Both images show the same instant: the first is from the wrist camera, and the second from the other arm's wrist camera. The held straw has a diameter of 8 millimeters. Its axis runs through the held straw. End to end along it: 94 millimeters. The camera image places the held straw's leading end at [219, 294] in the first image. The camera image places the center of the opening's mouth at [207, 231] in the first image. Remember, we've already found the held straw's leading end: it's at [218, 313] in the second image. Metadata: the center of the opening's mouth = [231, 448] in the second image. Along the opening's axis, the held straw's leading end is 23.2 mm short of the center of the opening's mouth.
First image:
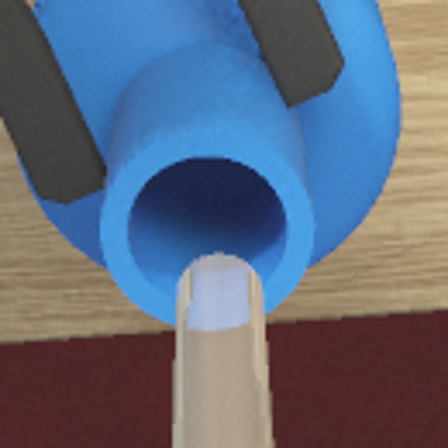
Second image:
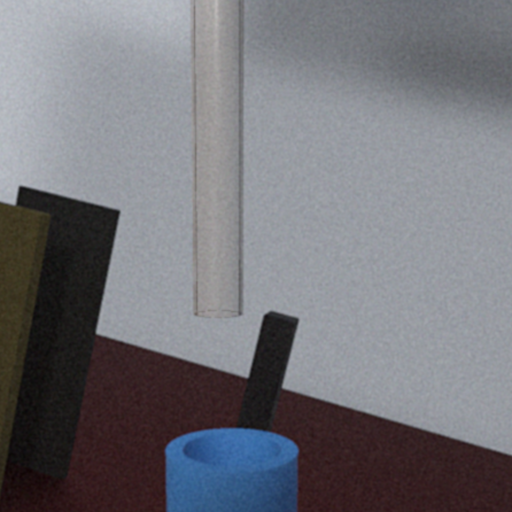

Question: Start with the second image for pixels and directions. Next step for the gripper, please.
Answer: It's lined up and straight, so guide it straight in.
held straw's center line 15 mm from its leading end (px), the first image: [221, 362]
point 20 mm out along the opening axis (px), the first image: [208, 308]
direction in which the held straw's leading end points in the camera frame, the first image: [-0.02, -0.32, 0.95]
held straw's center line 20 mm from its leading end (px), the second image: [217, 186]
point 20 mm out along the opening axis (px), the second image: [231, 331]
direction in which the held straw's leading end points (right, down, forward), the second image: [0.00, 0.99, 0.16]
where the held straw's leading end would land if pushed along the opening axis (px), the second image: [218, 453]
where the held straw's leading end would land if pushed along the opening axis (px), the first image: [217, 205]
